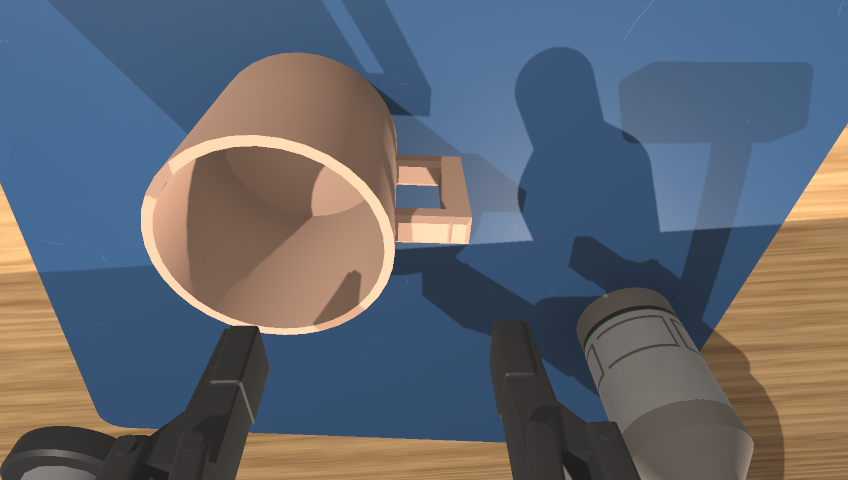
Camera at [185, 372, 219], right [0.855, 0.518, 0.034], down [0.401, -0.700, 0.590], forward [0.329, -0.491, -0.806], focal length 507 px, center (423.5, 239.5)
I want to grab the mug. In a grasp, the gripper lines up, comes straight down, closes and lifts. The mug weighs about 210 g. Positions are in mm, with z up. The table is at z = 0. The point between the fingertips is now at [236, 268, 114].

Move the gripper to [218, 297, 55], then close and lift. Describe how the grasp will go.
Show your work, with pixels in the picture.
Open fingertips: [280, 154] and [472, 152]
Their height above the table: 55 mm
Way in: clear.
The fingers overlap it by 26 mm from their tips.
Width at the pads: 14 mm
Once gripped, the pads press on it head-on.
Weight: about 210 g
Center of mass: [310, 179], 35 mm horizontally from the middle of where it's gripped
The pads can hold that.
Answer: It's held firmly, and lifts cleanly.
